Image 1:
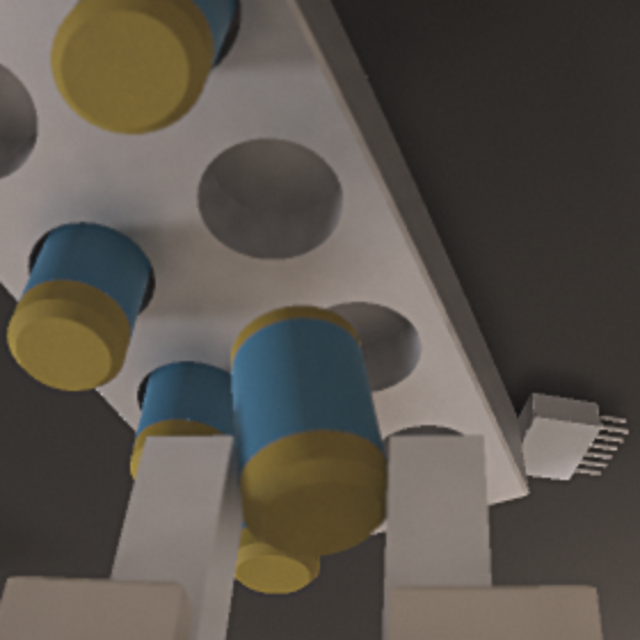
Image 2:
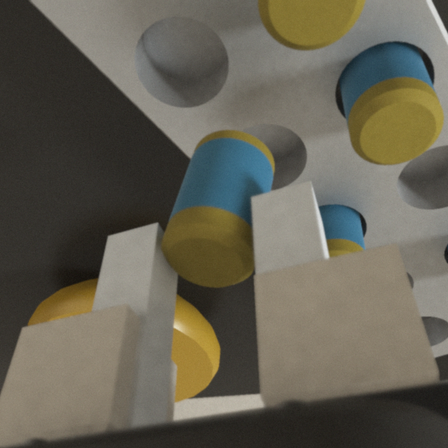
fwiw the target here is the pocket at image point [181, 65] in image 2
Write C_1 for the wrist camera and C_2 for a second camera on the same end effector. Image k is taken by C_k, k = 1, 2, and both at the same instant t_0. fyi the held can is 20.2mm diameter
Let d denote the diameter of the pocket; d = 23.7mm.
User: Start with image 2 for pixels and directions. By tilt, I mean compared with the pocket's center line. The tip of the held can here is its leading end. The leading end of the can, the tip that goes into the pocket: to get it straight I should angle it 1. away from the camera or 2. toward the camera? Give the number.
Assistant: 1
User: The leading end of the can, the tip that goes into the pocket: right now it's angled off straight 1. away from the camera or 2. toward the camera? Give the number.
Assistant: 2
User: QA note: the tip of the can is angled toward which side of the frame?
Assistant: Right
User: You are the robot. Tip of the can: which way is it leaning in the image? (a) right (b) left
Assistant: a
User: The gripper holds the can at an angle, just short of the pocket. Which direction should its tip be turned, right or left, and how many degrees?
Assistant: Left, 8 degrees
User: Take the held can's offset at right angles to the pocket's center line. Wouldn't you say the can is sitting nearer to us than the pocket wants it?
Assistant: No
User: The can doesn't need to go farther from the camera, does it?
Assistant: No, it doesn't.
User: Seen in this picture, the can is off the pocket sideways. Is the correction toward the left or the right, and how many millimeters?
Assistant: Toward the left, 16.2 mm
